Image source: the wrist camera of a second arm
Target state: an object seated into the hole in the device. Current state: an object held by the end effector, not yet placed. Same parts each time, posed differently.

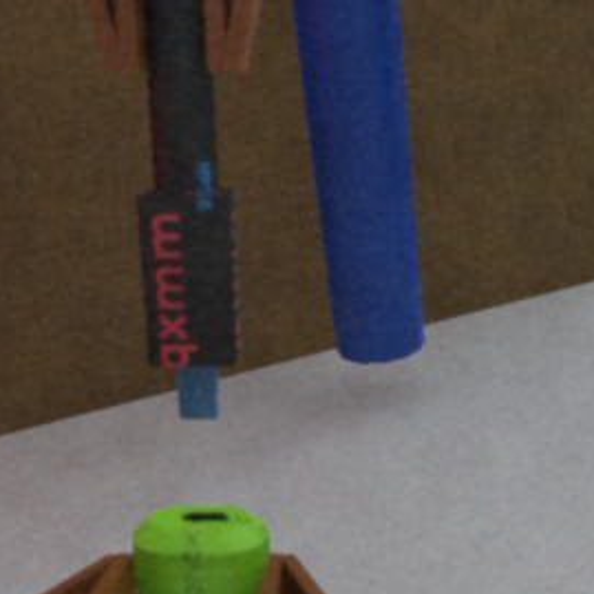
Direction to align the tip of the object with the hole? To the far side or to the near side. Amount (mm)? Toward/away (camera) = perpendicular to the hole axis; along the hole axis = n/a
0.0 mm

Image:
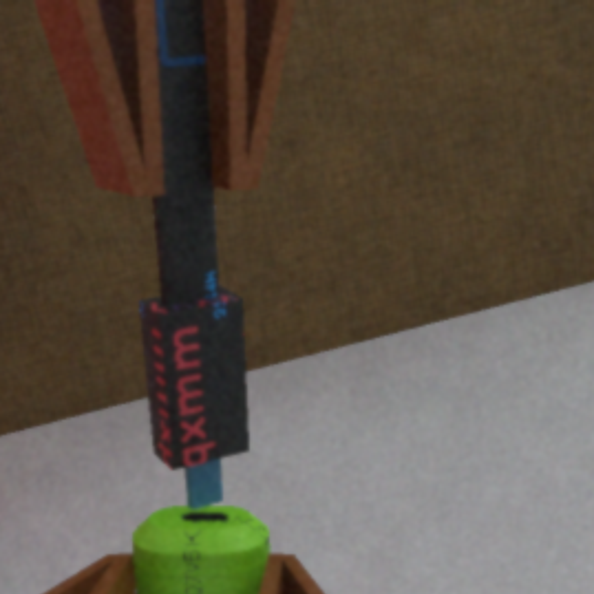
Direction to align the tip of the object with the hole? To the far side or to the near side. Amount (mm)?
0.1 mm to the far side
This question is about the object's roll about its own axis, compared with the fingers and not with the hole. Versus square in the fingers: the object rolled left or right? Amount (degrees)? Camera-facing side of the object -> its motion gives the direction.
0°

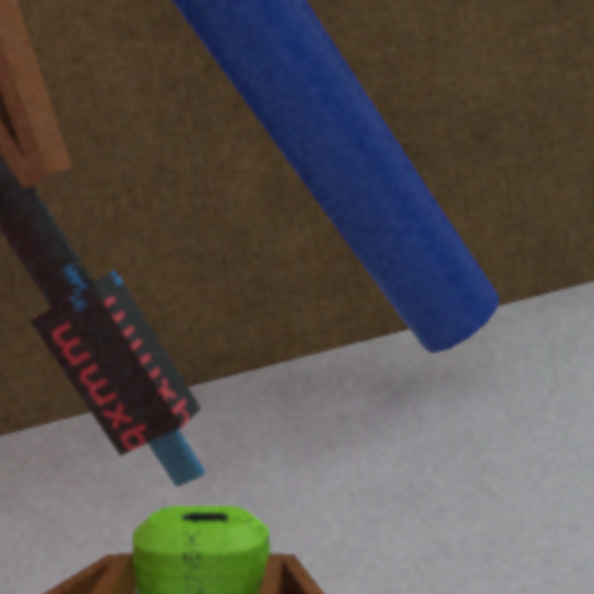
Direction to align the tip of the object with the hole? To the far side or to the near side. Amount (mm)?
1.5 mm to the near side

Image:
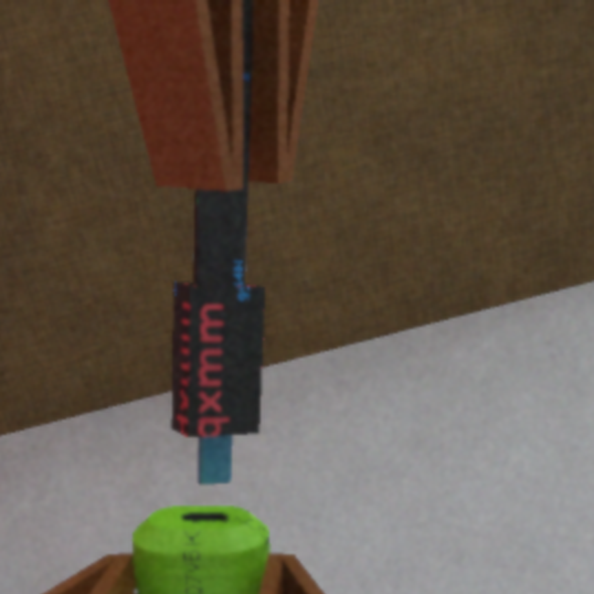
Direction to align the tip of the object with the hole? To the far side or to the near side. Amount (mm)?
11.2 mm to the near side

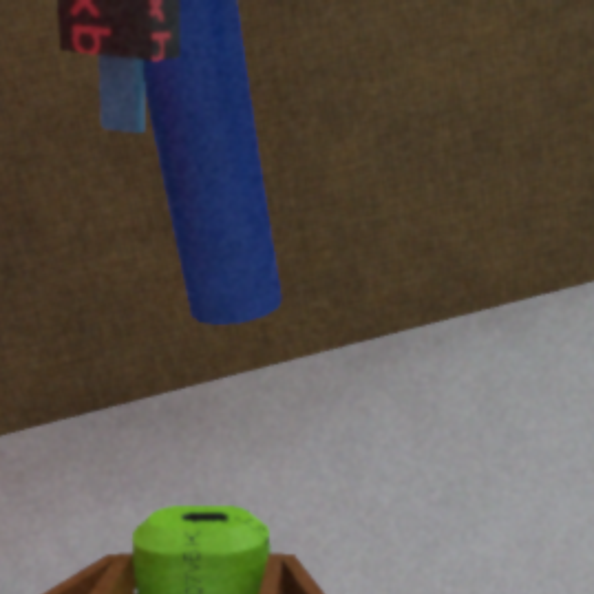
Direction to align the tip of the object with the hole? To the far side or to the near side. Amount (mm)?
6.3 mm to the far side

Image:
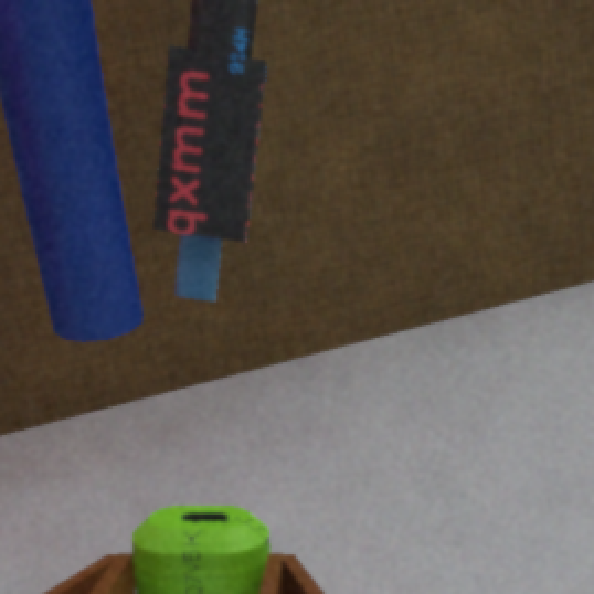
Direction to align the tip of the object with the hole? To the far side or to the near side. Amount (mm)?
1.7 mm to the near side

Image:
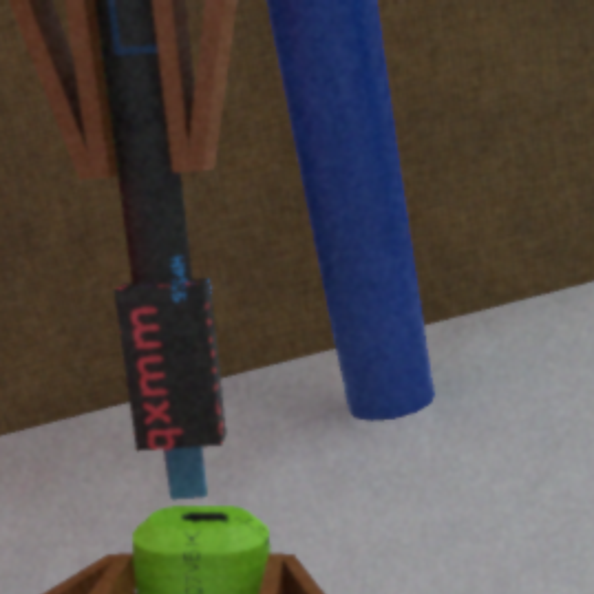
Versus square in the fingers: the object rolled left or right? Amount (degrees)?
0°

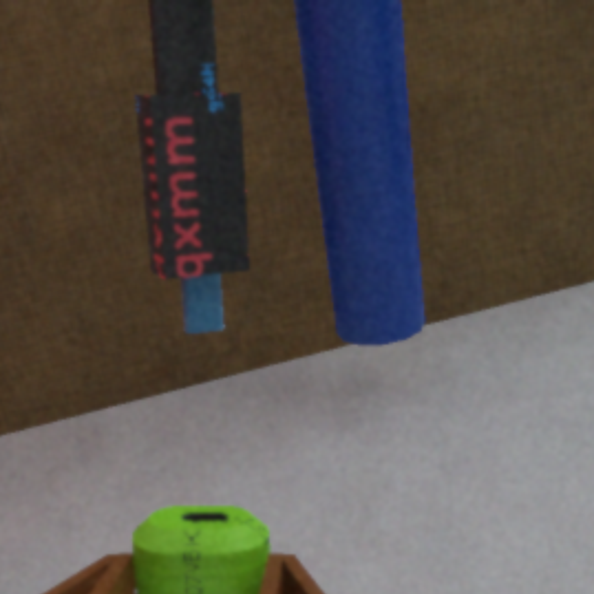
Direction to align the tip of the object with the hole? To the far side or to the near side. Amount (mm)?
3.6 mm to the near side
